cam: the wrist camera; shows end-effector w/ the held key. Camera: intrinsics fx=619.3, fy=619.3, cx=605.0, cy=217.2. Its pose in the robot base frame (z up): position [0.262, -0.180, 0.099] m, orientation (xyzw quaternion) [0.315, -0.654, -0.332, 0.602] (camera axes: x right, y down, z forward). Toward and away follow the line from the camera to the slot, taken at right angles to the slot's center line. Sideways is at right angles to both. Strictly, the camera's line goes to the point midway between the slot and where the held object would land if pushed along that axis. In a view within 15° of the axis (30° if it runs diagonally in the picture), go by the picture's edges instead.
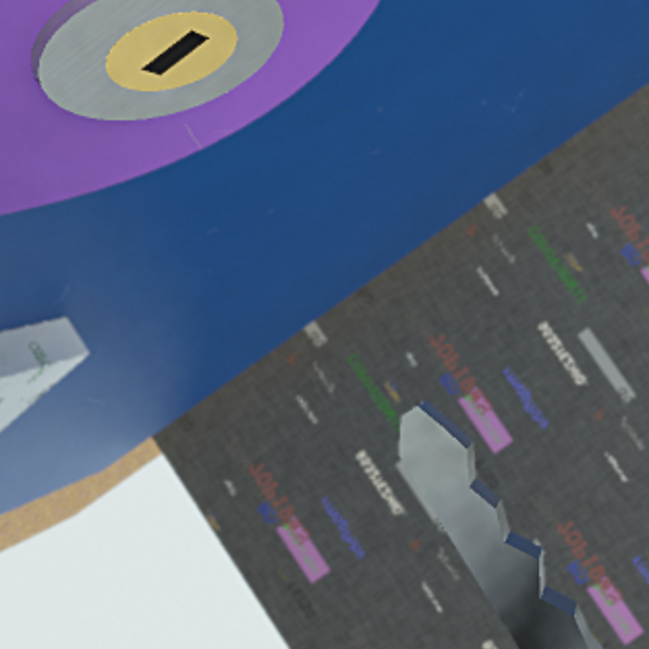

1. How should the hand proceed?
It's lined up and straight, so guide it straight in.
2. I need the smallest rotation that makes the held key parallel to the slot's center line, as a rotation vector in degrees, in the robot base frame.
[2, 0, 0]
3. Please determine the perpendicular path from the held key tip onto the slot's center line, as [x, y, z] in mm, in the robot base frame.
[-0.1, -0.1, 0.0]
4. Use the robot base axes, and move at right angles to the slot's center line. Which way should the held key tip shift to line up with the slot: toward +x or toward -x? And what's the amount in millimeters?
0 mm
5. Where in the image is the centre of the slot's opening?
(175, 53)
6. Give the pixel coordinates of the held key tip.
(413, 407)
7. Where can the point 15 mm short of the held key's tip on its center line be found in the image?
(494, 537)
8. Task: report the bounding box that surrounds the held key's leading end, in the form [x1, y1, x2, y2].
[401, 399, 425, 416]
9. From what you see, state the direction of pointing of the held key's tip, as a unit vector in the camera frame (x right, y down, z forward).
[-0.55, -0.83, 0.05]
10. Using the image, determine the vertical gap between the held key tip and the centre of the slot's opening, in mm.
44
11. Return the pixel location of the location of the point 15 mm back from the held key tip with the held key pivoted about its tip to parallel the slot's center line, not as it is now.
(499, 534)
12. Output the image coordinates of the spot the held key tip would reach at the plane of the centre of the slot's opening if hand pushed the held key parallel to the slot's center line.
(174, 53)
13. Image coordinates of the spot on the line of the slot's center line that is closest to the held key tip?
(414, 407)
